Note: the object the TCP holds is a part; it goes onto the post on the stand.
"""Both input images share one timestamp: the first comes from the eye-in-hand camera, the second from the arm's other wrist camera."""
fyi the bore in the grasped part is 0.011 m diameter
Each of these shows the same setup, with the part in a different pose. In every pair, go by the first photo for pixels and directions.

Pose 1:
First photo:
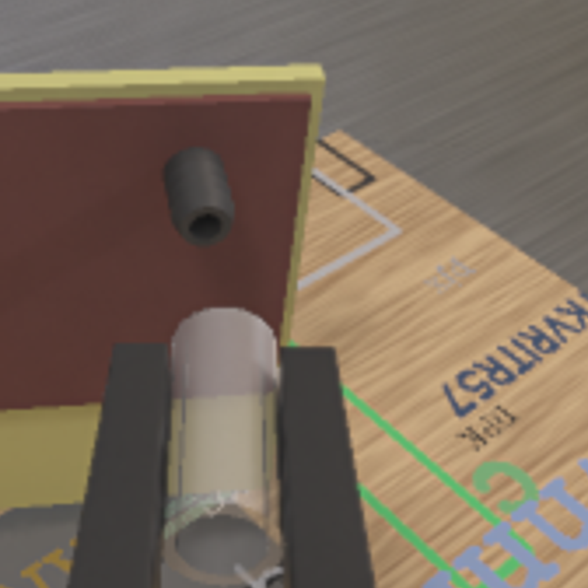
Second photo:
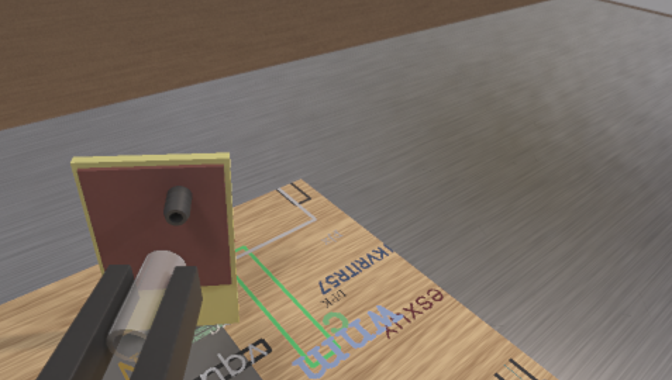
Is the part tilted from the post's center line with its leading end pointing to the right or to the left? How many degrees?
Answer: right, 9 deg
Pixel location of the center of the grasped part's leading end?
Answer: [224, 345]
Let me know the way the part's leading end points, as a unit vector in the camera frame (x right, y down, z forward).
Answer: [0.04, -0.52, 0.85]

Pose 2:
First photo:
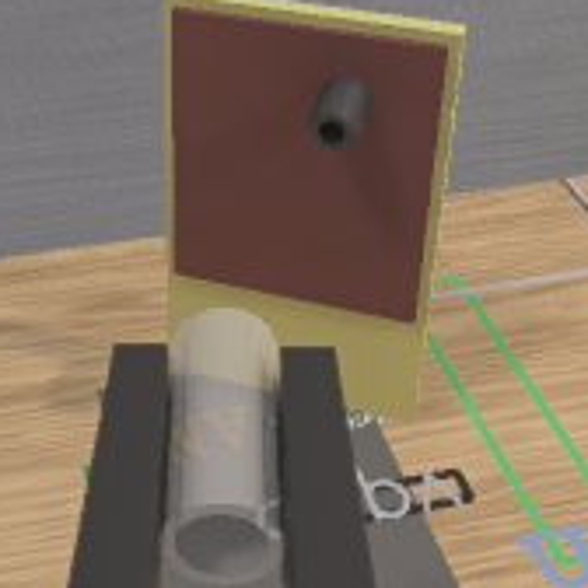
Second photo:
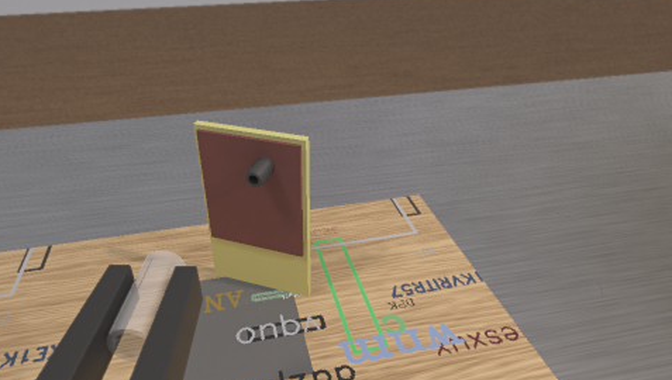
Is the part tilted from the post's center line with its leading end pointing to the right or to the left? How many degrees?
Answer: left, 16 deg
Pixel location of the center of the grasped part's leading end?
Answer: [224, 345]
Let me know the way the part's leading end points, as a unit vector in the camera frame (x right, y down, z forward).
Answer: [0.04, -0.52, 0.85]

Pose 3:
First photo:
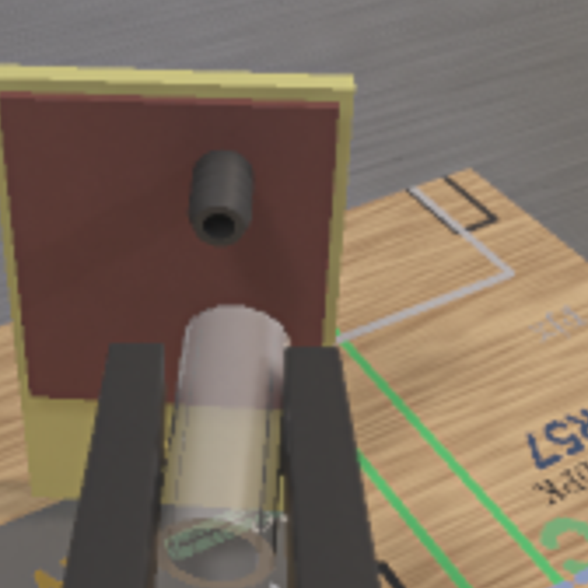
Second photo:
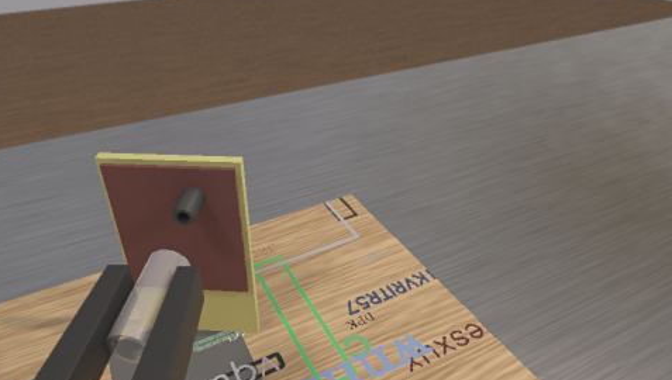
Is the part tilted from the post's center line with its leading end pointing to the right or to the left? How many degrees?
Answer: right, 2 deg
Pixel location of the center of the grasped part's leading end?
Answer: [236, 340]
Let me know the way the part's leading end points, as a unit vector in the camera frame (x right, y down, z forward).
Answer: [0.12, -0.60, 0.79]
